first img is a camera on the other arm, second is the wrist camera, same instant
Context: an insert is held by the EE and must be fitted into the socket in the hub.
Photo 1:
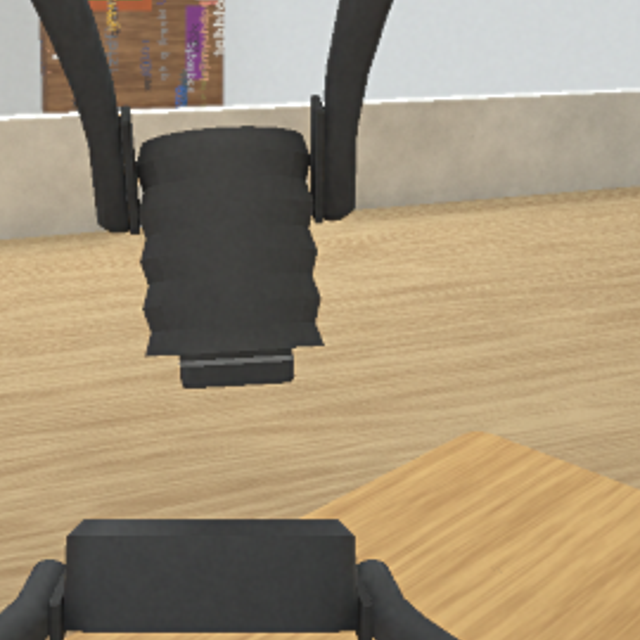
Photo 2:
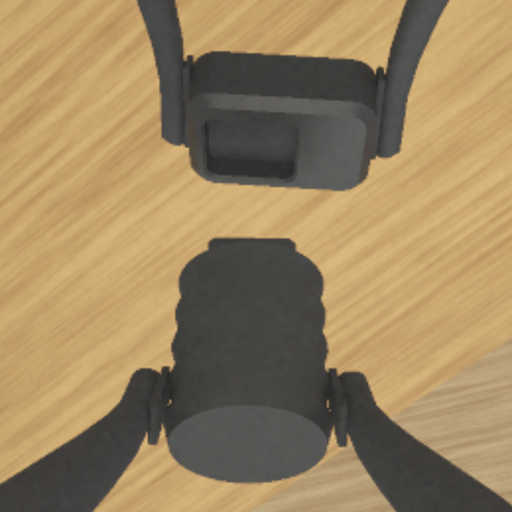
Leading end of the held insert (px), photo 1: [236, 384]
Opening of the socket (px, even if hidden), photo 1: [253, 521]
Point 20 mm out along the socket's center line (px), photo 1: [252, 400]
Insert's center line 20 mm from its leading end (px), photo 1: [230, 275]
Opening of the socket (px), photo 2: [250, 152]
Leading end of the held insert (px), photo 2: [251, 266]
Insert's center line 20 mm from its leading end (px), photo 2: [250, 337]
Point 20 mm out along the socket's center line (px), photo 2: [243, 222]
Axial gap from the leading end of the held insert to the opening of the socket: 25 mm
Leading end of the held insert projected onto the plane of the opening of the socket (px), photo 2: [259, 180]
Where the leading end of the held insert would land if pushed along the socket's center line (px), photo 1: [237, 523]

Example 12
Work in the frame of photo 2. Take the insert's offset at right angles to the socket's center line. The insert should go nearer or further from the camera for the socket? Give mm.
Nearer, 11 mm.

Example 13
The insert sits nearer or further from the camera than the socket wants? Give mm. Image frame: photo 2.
Further, 11 mm.

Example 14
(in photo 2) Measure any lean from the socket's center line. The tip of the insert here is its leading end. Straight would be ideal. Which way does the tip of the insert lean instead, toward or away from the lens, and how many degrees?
Away from the lens, 11°

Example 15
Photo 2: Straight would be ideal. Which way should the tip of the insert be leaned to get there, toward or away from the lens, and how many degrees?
Toward the lens, 11°

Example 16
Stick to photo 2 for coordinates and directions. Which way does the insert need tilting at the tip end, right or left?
Right

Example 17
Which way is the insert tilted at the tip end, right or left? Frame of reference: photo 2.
Left

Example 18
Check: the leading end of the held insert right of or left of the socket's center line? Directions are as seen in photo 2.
Right

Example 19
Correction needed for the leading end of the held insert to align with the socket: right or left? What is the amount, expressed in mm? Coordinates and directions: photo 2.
3 mm left
